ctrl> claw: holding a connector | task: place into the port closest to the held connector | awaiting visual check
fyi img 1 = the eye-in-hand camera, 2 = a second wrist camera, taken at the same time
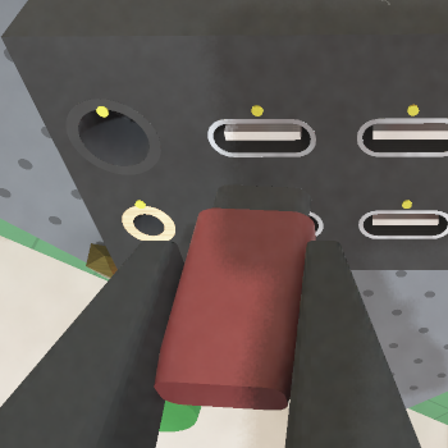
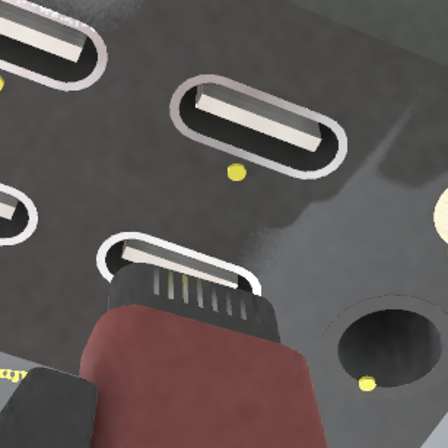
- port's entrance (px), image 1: (262, 138)
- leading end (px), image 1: (264, 196)
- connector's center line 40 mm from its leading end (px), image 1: (222, 395)
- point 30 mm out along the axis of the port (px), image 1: (240, 257)
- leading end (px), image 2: (193, 301)
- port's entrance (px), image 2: (179, 276)
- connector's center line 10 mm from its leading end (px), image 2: (199, 391)
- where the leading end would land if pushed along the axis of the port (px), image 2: (197, 235)
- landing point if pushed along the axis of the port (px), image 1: (269, 165)
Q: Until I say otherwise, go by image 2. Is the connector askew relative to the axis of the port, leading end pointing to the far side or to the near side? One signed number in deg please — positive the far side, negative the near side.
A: +4.0
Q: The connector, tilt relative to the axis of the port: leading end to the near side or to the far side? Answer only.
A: far side
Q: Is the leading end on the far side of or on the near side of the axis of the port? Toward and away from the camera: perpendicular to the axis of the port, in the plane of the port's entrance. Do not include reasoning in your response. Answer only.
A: near side
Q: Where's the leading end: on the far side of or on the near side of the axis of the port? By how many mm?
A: near side, 6.2 mm
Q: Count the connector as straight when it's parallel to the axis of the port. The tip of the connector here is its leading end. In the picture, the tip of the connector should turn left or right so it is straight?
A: right
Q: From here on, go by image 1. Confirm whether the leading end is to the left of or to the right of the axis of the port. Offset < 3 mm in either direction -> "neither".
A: neither
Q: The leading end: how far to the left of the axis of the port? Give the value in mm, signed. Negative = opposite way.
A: -2.2
